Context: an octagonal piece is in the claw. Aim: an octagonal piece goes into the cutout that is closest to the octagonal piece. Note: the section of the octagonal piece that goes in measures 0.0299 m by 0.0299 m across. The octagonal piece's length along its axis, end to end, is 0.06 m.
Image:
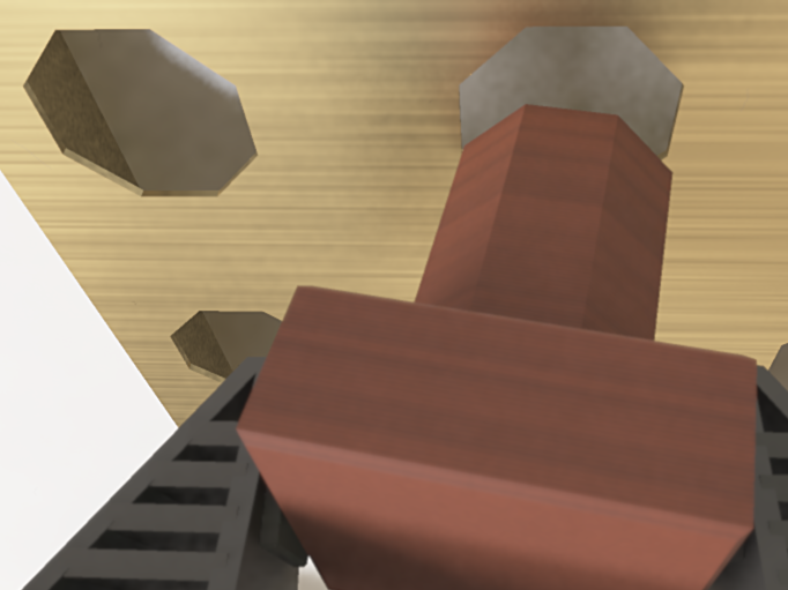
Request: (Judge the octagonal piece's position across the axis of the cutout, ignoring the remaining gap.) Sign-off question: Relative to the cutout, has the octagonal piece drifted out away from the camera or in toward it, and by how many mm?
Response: Out away from the camera, 6 mm
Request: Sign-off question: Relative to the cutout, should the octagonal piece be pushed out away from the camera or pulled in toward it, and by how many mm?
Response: In toward the camera, 6 mm
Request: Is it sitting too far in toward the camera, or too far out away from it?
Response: Too far out away from it
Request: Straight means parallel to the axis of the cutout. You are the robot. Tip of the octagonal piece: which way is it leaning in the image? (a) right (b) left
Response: a
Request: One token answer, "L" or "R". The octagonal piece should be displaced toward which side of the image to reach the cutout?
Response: R
